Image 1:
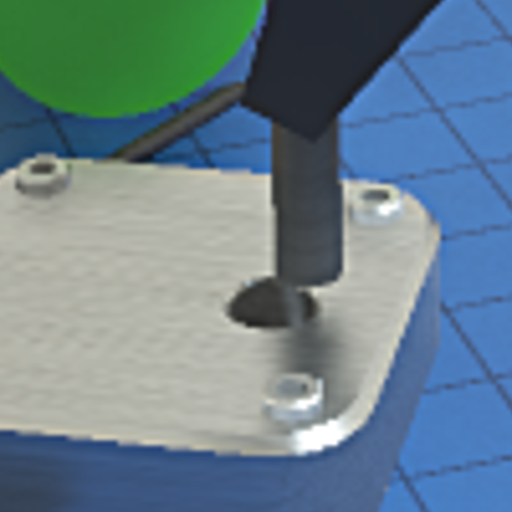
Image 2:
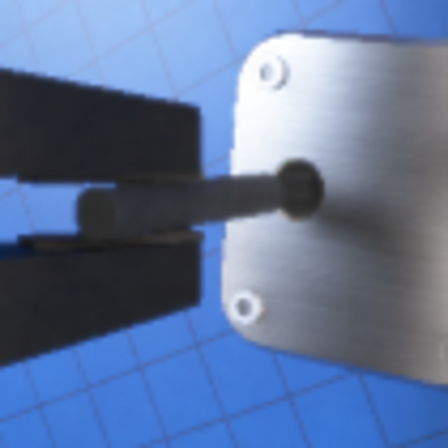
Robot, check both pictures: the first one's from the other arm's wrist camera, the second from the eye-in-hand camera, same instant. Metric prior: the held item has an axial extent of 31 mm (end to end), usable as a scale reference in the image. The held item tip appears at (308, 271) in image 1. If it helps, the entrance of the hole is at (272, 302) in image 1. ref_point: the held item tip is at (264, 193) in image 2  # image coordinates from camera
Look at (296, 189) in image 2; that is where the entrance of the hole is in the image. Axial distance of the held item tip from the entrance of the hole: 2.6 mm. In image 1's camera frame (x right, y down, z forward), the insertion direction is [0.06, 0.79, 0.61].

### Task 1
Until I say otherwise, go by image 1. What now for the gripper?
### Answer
Shift the held item 2.8 mm left. Then push it straight in.
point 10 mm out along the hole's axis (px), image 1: (267, 185)
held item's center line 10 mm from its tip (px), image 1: (306, 151)
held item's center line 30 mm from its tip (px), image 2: (102, 213)
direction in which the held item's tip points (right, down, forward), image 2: [0.50, 0.02, 0.86]
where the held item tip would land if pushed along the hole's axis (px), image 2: (275, 192)
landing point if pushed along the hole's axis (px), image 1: (309, 301)
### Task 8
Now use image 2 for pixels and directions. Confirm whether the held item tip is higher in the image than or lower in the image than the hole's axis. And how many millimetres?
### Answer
lower, 0.2 mm
